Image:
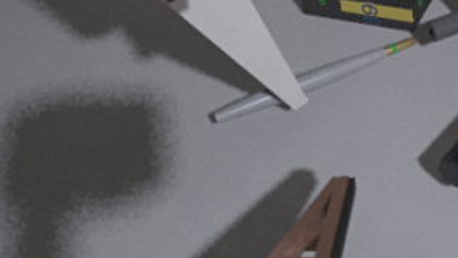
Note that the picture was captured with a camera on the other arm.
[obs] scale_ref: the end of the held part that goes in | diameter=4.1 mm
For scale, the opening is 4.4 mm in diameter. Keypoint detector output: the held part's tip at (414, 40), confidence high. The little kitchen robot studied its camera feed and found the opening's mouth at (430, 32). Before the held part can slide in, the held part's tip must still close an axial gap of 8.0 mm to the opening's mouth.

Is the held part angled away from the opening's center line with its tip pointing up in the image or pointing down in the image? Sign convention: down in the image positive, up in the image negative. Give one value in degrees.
-1
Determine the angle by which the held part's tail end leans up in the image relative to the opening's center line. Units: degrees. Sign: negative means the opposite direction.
-1
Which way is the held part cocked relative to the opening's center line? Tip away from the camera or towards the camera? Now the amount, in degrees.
1 degree away
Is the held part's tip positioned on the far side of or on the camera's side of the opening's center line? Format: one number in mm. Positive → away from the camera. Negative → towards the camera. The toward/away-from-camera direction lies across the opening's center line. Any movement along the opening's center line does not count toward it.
1
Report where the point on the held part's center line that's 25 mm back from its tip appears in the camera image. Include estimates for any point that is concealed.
(361, 61)
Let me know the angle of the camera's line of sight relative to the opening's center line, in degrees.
68
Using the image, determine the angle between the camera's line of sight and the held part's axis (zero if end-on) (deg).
68
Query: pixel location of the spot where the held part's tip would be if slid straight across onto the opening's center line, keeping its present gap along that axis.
(414, 38)
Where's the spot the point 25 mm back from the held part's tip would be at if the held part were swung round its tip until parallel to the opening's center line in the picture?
(361, 60)
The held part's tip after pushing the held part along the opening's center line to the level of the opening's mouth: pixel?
(430, 34)
